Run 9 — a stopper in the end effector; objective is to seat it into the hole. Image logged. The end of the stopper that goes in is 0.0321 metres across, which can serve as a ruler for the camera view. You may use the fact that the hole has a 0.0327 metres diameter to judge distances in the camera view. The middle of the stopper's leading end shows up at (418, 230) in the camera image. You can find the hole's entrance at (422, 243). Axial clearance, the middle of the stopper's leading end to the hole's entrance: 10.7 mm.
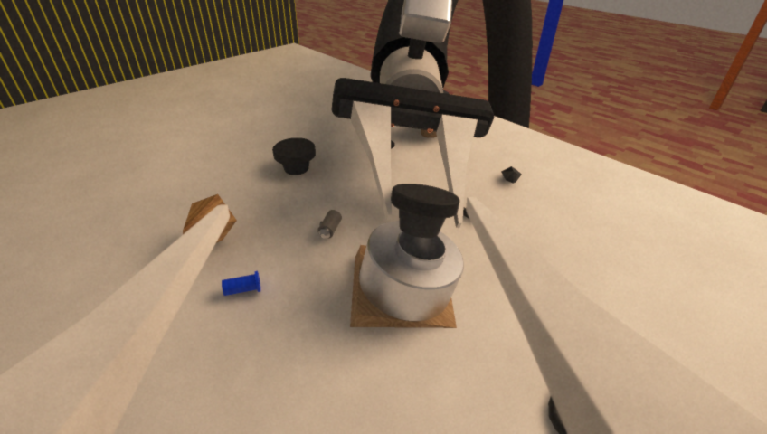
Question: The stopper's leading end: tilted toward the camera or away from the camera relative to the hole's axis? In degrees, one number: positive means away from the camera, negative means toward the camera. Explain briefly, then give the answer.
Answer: If it were straight, the stopper would be seen about 53° from end-on
It's seen about 71° from end-on
Its tail end leans 71 - 53 = 18° away from the camera, so its leading end points toward the camera
Final answer: -18
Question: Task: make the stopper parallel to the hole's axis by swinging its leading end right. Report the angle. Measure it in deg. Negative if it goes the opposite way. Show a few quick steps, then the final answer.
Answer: Leading end at (418, 230)
20 mm back along its center line: (424, 202)
If it were straight, that would be at (427, 207)
The difference has a component of 4.2 px left
At about 1.54 px/mm, that's 4.2 / 1.54 = 2.7 mm
Its tail end leans asin(2.7 / 20) = 8° that way, so its leading end points right
Final answer: -8
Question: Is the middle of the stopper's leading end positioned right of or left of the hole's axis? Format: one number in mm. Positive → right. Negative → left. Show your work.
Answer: Leading end at (418, 230), hole at (422, 243)
Gap along the axis ≈ 10.7 mm
Pushed straight in, it lands at (414, 242)
Its miss has a component of 7.8 px left
Scale that way ≈ 1.46 px/mm
Offset = 7.8 / 1.46 = 5.3 mm
Final answer: -5.3
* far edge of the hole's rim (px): (427, 230)
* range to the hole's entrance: 29.1 cm
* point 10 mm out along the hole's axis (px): (426, 232)
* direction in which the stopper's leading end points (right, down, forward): [-0.15, 0.93, 0.32]
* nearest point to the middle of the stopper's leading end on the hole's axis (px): (426, 231)
